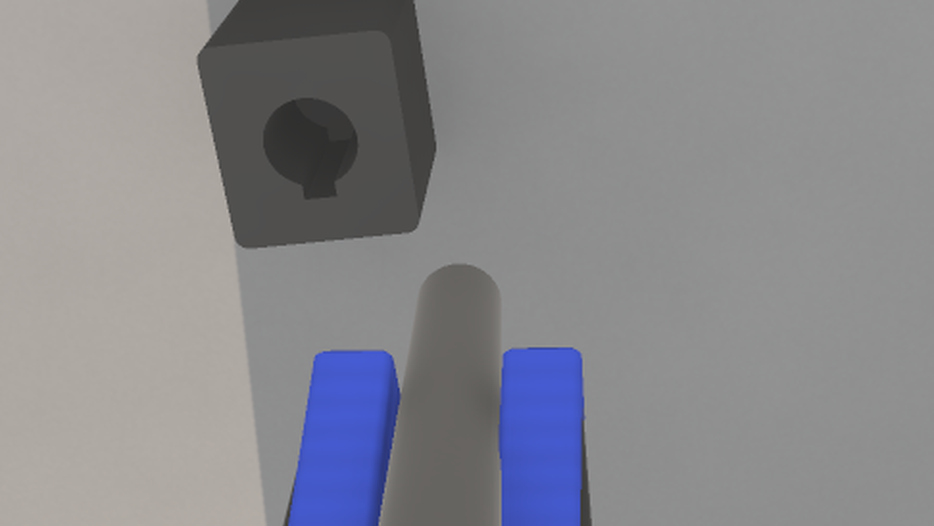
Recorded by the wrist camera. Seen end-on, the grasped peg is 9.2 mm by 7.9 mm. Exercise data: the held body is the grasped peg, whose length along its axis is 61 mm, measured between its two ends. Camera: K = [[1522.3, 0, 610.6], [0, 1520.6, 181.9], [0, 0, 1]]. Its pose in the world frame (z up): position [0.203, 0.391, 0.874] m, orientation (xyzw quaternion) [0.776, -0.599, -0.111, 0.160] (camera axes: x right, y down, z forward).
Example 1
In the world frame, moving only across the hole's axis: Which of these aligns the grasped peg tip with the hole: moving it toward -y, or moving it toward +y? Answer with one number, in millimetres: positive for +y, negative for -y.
17.2

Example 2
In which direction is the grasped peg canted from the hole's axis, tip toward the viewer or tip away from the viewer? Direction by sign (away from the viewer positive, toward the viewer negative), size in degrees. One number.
9

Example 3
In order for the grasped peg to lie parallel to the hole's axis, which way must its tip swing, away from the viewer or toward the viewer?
toward

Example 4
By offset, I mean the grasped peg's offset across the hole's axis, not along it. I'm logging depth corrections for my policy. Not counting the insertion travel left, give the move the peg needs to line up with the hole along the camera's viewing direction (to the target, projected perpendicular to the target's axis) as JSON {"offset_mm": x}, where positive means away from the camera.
{"offset_mm": -8.2}

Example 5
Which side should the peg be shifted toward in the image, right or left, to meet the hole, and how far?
Left, 17.6 mm

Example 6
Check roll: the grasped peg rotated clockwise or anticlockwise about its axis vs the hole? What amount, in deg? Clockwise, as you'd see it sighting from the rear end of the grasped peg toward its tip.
5 degrees clockwise

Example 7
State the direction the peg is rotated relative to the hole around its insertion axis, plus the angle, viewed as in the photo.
clockwise, 5°

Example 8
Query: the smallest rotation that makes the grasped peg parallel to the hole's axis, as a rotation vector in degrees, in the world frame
[-1, -9, 0]

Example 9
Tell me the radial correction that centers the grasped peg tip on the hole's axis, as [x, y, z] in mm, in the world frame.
[9.1, 17.2, 0.0]

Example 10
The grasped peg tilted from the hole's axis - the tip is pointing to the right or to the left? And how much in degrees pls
0 degrees

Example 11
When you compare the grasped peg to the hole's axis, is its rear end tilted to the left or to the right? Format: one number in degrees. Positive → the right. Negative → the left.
0

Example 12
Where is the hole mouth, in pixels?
[310, 142]

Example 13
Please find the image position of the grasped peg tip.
[459, 303]

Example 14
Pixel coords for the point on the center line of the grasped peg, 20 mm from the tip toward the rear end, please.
[452, 381]

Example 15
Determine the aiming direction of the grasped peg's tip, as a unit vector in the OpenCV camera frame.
[-0.07, -0.24, 0.97]

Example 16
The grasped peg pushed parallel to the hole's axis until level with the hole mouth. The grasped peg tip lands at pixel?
[465, 265]

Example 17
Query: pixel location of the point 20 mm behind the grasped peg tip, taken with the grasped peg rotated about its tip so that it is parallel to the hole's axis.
[442, 413]
